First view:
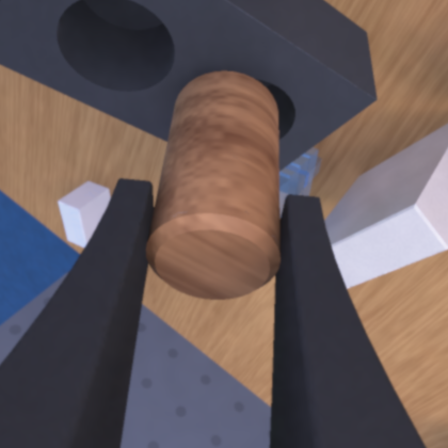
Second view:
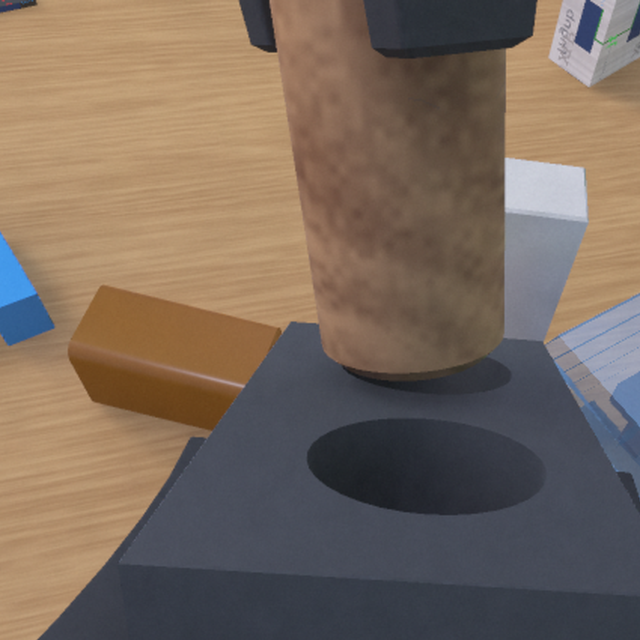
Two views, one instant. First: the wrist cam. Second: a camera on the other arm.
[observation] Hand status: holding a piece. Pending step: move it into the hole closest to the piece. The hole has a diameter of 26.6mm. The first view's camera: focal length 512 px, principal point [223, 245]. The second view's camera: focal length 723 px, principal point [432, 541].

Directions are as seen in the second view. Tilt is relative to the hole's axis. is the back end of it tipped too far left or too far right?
left
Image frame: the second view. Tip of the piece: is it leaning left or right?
Right.
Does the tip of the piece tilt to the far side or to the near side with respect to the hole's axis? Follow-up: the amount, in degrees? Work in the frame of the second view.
far side, 8°
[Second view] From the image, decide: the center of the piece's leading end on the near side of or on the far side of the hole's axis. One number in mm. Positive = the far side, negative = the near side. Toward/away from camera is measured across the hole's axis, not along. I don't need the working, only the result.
-7
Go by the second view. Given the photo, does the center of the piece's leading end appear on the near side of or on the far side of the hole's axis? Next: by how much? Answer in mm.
near side, 7 mm
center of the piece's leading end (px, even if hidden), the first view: [226, 113]
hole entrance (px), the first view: [244, 116]
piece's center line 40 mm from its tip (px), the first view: [215, 234]
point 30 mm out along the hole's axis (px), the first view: [243, 212]
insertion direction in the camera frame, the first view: [0.03, -0.88, 0.48]
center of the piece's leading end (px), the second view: [414, 348]
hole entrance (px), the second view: [427, 366]
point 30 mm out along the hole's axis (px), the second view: [443, 148]
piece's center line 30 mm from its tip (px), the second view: [396, 107]
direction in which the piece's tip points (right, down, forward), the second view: [0.05, 0.80, 0.60]
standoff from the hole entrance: 5 mm
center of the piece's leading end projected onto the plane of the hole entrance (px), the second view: [411, 379]
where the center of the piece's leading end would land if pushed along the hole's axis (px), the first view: [226, 99]
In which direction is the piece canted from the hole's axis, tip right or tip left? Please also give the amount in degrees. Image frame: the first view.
right, 2°
